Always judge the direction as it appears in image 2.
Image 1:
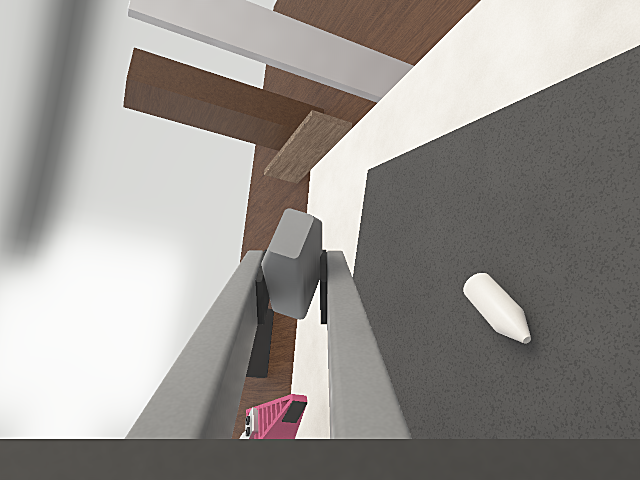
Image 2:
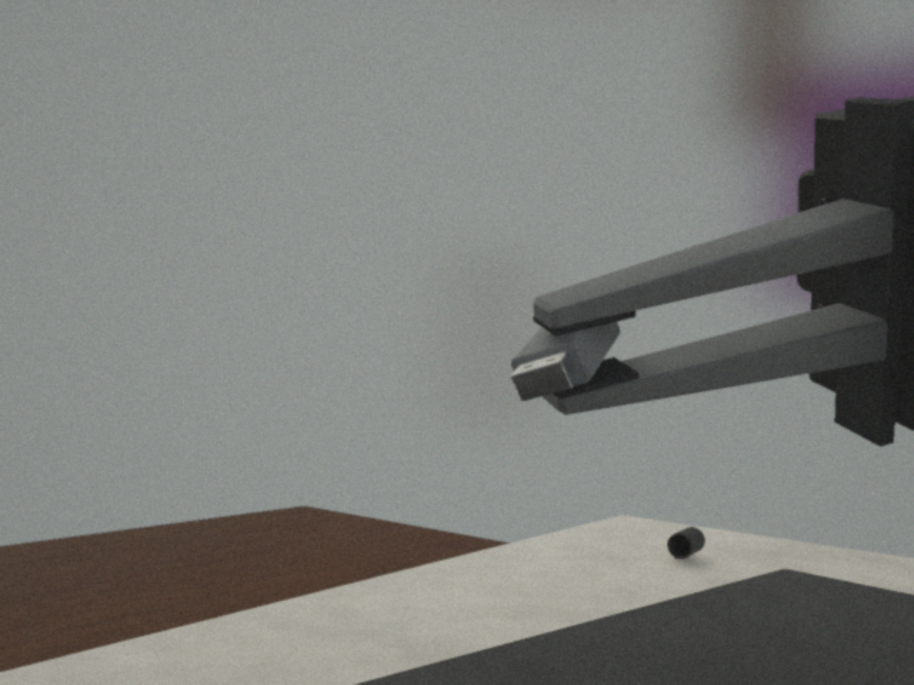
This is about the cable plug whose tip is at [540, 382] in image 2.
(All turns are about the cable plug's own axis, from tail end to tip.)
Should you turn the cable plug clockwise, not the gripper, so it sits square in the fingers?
Yes
